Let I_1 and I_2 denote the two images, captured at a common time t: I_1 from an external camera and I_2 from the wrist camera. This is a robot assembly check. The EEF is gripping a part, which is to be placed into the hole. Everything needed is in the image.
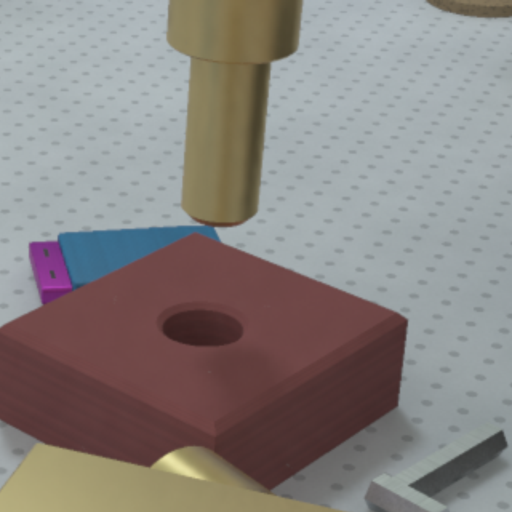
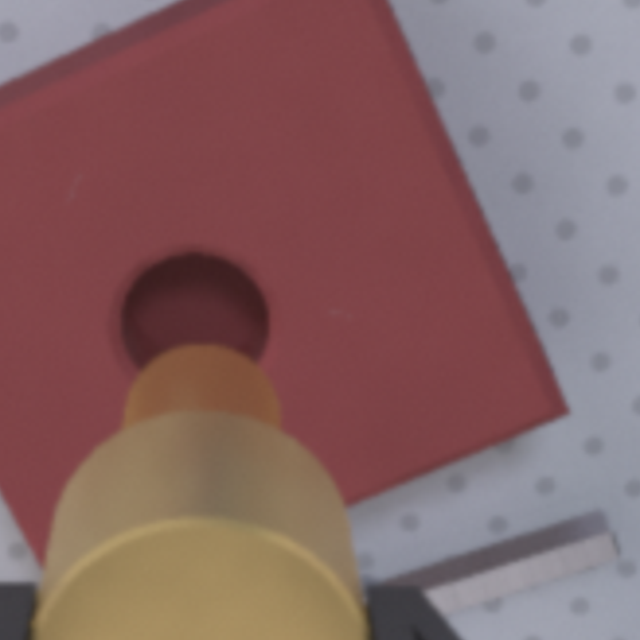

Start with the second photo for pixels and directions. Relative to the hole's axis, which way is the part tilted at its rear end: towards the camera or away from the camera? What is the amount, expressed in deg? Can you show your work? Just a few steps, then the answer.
Tip at (202, 411)
50 mm back along its center line: (200, 613)
If it were straight, that would be at (180, 623)
The difference has a component of 12.4 px towards the camera
At about 11.15 px/mm, that's 12.4 / 11.15 = 1.1 mm
Its rear end leans asin(1.1 / 50) = 1° that way, so its tip points away from the camera
Final answer: towards, 1 deg

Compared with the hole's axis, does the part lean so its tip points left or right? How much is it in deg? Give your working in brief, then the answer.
Tip at (202, 411)
50 mm back along its center line: (200, 613)
If it were straight, that would be at (180, 623)
The difference has a component of 19.3 px right
At about 12.43 px/mm, that's 19.3 / 12.43 = 1.6 mm
Its rear end leans asin(1.6 / 50) = 2° that way, so its tip points left
Final answer: left, 2 deg
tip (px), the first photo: (218, 215)
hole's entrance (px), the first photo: (203, 323)
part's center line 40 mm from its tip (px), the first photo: (233, 28)
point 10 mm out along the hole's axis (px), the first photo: (205, 282)
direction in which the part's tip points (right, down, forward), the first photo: [-0.04, 0.87, 0.48]
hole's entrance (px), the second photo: (194, 328)
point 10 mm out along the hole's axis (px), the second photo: (190, 355)
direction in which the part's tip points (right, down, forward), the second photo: [0.00, -0.32, 0.95]
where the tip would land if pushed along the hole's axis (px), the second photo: (210, 336)
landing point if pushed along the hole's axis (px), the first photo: (212, 324)

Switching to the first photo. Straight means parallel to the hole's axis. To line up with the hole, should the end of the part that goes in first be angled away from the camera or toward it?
away

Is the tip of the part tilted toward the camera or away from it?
toward
